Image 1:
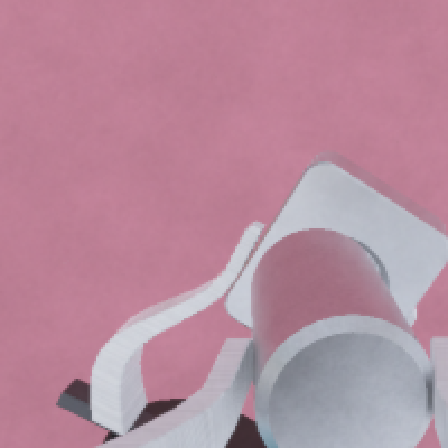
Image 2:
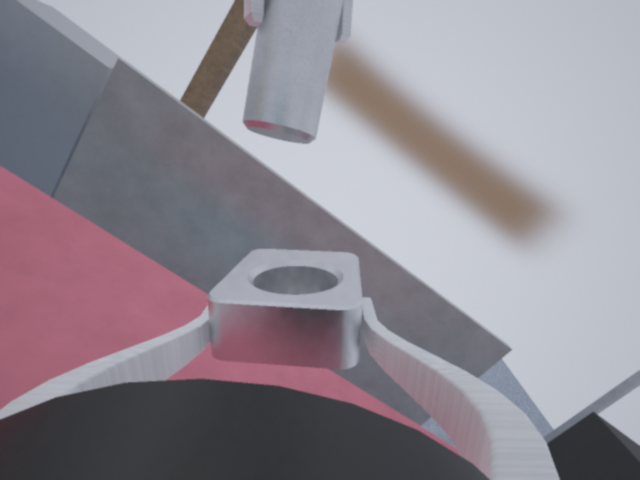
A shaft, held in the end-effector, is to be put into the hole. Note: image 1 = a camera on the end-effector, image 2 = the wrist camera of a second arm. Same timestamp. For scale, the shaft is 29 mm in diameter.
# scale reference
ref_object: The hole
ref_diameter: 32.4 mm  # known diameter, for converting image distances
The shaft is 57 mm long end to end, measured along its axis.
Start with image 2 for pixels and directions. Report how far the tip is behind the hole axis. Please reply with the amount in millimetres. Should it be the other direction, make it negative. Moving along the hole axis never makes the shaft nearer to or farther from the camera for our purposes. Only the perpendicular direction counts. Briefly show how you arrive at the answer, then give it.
Image 2: tip at (278, 136), hole at (296, 274)
Image 1: tip at (314, 287), hole at (331, 290)
Let g be the gap along the axis, d the offset away from image 2's camera, and s the offset to the right in image 2
s ≈ -6.3 mm
In image 2 it looks 54.3 mm out along the axis: 0.93 g + 0.36 d + 0.01 s = 54.3
In image 1 it looks 0.2 mm out along the axis: 0.35 g - 0.93 d + 0.12 s = 0.2
Solving: g = 51.4 mm, d = 18.3 mm
Answer: 18.3

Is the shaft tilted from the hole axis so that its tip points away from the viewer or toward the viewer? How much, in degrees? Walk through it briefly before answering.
Tip at (278, 136)
30 mm back along its center line: (293, 55)
If it were straight, that would be at (277, 50)
The difference has a component of 1.9 px away from the viewer
At about 0.81 px/mm, that's 1.9 / 0.81 = 2.3 mm
Its tail end leans asin(2.3 / 30) = 4° that way, so its tip points toward the viewer
Answer: 4 deg toward

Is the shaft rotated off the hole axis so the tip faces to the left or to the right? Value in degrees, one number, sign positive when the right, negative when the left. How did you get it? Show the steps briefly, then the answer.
Tip at (278, 136)
30 mm back along its center line: (293, 55)
If it were straight, that would be at (277, 50)
The difference has a component of 15.4 px to the right
At about 2.69 px/mm, that's 15.4 / 2.69 = 5.7 mm
Its tail end leans asin(5.7 / 30) = 11° that way, so its tip points to the left
Answer: -11
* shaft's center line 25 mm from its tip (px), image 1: (326, 328)
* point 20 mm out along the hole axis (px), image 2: (296, 223)
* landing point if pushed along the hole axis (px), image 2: (280, 260)
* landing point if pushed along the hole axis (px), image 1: (333, 230)

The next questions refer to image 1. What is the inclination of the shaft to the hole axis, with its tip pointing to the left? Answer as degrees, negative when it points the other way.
11
